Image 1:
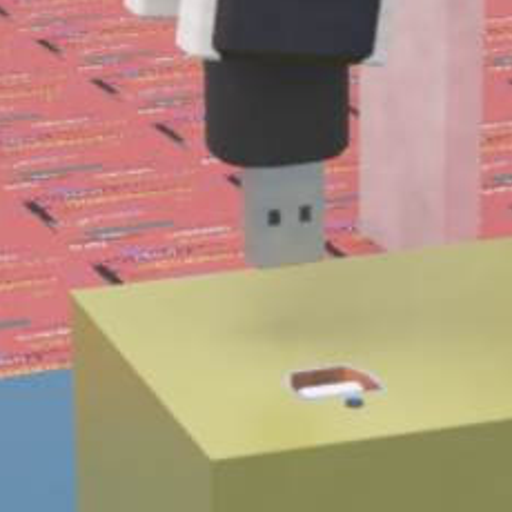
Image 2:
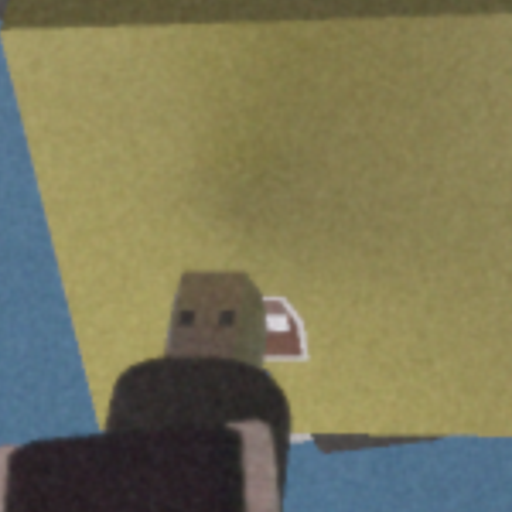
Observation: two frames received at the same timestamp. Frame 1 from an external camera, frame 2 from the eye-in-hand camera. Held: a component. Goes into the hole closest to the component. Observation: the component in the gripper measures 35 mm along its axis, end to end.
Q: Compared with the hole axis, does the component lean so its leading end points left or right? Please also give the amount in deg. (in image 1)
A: Right, 1°
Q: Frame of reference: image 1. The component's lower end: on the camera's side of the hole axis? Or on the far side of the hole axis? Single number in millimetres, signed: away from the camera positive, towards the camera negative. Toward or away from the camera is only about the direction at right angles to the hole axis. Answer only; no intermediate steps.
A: 14
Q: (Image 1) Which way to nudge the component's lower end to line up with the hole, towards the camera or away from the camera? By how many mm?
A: Towards, 14 mm
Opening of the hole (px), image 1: (331, 382)
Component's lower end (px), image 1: (279, 255)
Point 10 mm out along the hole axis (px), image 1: (331, 292)
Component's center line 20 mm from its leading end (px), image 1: (276, 77)
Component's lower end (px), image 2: (219, 298)
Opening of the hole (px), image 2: (254, 328)
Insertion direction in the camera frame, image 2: [0.14, -0.58, 0.80]
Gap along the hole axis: 10 mm
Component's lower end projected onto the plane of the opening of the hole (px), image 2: (230, 221)
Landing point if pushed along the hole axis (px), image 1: (280, 338)
